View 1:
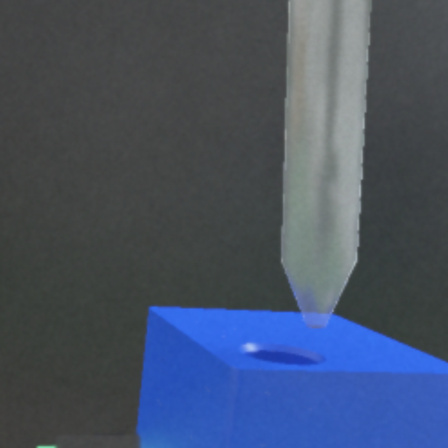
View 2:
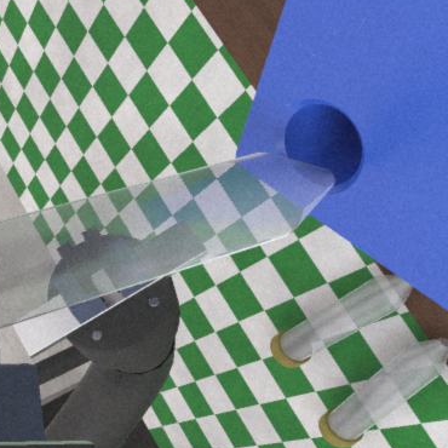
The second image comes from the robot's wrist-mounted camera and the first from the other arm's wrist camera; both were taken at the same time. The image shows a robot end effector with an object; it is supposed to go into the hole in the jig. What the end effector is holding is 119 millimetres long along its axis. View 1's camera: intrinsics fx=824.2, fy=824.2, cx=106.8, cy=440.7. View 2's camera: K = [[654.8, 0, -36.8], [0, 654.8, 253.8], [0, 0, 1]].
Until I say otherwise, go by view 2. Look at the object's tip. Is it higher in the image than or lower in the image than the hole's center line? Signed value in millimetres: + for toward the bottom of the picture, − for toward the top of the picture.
8.0
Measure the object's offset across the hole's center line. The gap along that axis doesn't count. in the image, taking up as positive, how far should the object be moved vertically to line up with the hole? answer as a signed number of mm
+8.0 mm
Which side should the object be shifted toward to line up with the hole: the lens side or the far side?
the far side
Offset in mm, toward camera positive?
5.6 mm
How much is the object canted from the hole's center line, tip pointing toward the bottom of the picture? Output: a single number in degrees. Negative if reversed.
7.1
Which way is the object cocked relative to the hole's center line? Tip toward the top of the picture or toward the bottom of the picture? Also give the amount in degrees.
Down, 7.1°
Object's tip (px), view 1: (316, 326)
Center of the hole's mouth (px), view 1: (281, 353)
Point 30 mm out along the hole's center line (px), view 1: (297, 251)
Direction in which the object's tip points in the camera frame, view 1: [0.03, 0.96, 0.29]
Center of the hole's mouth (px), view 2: (316, 148)
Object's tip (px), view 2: (325, 179)
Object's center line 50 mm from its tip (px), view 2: (161, 227)
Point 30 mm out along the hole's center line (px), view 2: (232, 186)
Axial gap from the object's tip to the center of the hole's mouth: 8.5 mm
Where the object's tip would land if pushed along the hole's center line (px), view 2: (348, 167)
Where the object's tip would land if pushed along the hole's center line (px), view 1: (311, 354)
